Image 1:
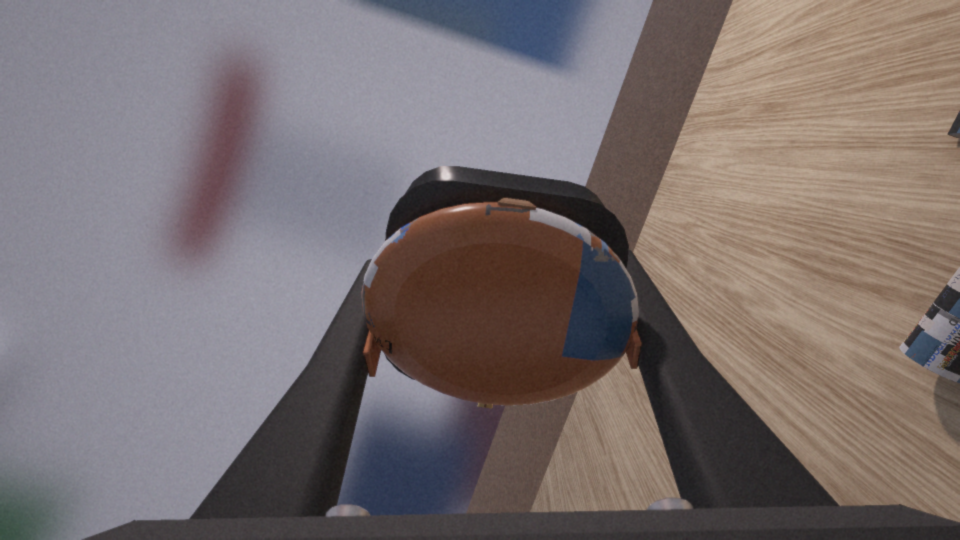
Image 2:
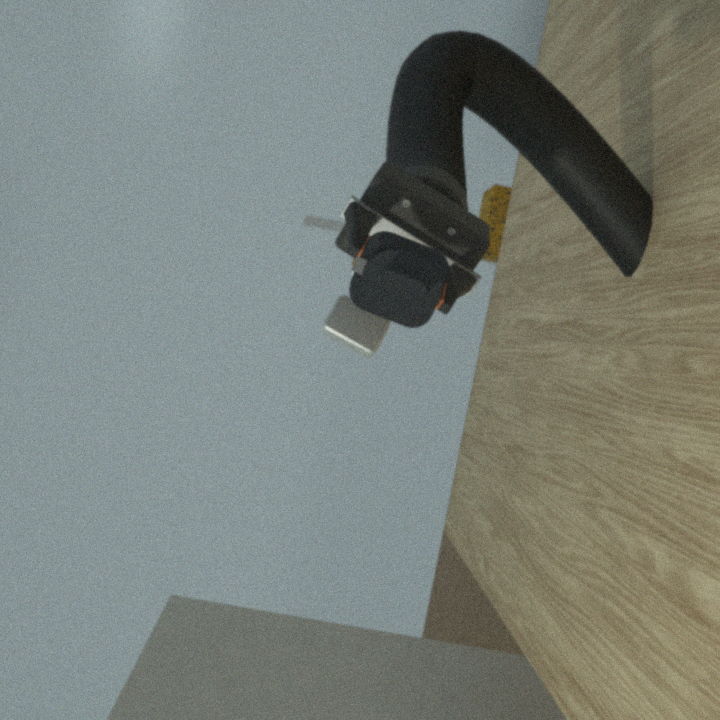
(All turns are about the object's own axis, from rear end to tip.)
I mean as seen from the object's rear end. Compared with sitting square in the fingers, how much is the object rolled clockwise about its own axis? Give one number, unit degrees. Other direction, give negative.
10

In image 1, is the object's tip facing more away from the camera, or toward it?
Away
